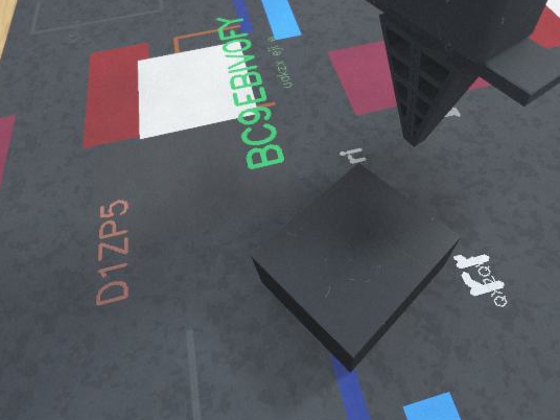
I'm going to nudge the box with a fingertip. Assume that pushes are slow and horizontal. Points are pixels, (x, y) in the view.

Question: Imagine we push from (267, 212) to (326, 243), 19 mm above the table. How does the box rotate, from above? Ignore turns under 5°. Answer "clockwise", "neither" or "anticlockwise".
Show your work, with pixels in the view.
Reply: In the view, it goes mostly right.
The center of mass is at (354, 261).
The push's line passes through the center of mass.
Pushing right, through the center of mass, slides it with almost no turn.
Answer: neither
